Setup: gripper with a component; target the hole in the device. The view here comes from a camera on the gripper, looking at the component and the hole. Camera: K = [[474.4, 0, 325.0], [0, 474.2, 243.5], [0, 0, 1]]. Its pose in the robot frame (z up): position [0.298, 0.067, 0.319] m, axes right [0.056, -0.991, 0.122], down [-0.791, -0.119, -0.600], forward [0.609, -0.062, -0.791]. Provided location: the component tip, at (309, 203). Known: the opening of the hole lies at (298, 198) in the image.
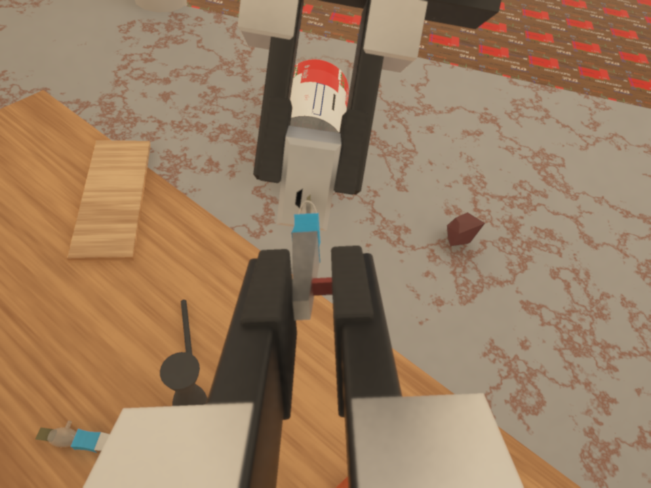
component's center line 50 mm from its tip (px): (304, 269)
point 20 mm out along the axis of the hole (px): (295, 223)
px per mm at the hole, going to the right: 2.8
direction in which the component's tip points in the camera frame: [-0.01, -0.43, 0.90]
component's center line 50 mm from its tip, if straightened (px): (303, 279)
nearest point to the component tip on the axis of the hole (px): (298, 200)
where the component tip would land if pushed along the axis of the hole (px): (309, 201)
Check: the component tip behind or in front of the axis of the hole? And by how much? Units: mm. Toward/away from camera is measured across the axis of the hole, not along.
behind, 0.7 mm
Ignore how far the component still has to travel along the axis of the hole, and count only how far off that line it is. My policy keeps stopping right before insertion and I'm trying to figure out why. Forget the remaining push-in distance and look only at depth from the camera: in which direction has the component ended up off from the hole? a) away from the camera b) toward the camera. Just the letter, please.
a
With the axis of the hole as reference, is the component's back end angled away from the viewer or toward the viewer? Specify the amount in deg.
toward, 3 deg
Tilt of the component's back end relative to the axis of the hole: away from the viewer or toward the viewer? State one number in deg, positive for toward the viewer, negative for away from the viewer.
3
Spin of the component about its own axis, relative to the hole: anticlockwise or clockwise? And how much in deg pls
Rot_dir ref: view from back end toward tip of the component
anticlockwise, 12 deg
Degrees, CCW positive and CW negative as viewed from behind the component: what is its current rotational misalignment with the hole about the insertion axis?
12°
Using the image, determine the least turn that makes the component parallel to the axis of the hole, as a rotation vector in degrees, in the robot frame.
[0, -3, 0]
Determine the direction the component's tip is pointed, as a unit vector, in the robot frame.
[0.89, 0.00, -0.45]
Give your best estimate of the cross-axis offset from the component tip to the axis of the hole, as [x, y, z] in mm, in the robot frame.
[0.3, 4.0, 0.6]
